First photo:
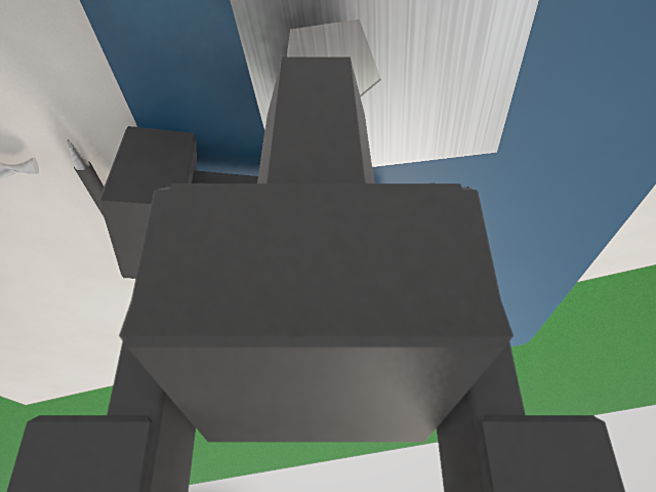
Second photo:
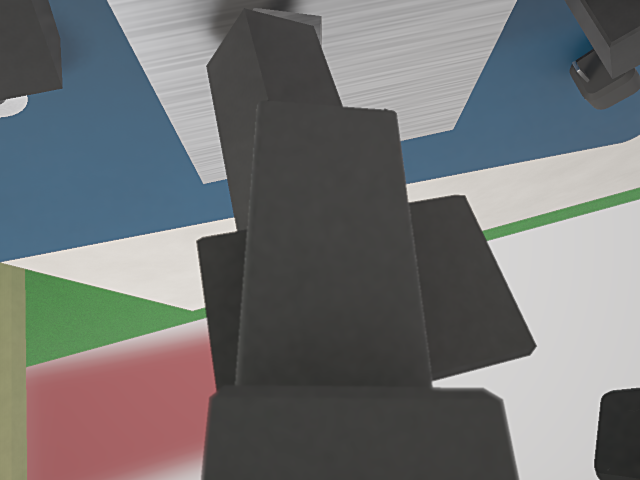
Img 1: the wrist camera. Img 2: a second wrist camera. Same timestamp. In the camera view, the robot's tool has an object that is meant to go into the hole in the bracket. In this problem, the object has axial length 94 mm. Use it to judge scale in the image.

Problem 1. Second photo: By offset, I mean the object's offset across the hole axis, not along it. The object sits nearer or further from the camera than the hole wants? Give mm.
Nearer, 5.6 mm.
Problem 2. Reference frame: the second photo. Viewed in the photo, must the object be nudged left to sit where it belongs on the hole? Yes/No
No
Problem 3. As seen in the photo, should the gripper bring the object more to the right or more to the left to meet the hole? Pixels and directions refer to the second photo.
It should bring it more to the right.
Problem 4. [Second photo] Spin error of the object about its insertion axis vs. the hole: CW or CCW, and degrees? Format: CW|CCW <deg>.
CW 7.4
